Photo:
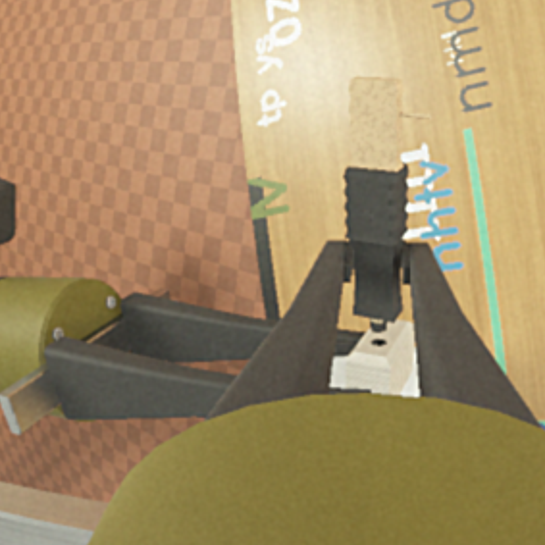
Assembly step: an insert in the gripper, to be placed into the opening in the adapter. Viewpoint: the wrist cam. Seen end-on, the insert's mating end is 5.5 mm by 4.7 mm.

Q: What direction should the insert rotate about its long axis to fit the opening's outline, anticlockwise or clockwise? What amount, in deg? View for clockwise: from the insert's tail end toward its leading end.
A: Unclear from this view: probably between 22 deg clockwise and 28 deg anticlockwise. A closer look or another angle would help.
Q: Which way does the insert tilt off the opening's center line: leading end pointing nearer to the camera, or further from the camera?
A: Further
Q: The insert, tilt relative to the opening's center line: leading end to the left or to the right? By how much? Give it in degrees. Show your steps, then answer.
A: Leading end at (378, 329)
50 mm back along its center line: (376, 169)
If it were straight, that would be at (382, 165)
The difference has a component of 5.6 px to the left
At about 3.68 px/mm, that's 5.6 / 3.68 = 1.5 mm
Its tail end leans asin(1.5 / 50) = 2° that way, so its leading end points to the right
Answer: Right, 2 deg
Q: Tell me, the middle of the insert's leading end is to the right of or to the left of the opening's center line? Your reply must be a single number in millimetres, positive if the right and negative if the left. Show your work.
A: Leading end at (378, 329), opening at (378, 342)
Gap along the axis ≈ 5.2 mm
Pushed straight in, it lands at (377, 344)
Its miss has a component of 1.1 px to the left
Scale that way ≈ 3.26 px/mm
Offset = 1.1 / 3.26 = 0.3 mm
Answer: -0.3
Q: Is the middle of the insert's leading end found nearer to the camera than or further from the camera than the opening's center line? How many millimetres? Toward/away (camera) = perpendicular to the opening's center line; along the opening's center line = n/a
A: Nearer, 1.3 mm
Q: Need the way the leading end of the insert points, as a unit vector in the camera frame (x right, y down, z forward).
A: [0.00, 0.92, 0.40]
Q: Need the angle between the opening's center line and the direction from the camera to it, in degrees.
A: 62 deg
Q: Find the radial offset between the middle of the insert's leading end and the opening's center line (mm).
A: 1.3 mm
